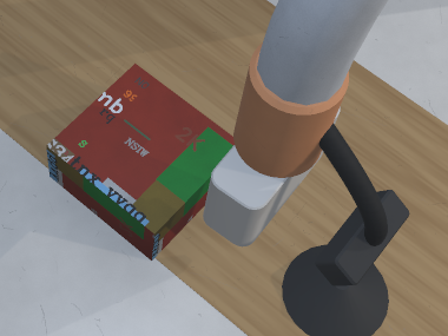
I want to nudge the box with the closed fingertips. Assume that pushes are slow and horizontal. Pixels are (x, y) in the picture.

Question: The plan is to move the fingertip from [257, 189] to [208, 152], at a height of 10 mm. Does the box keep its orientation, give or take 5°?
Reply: No.
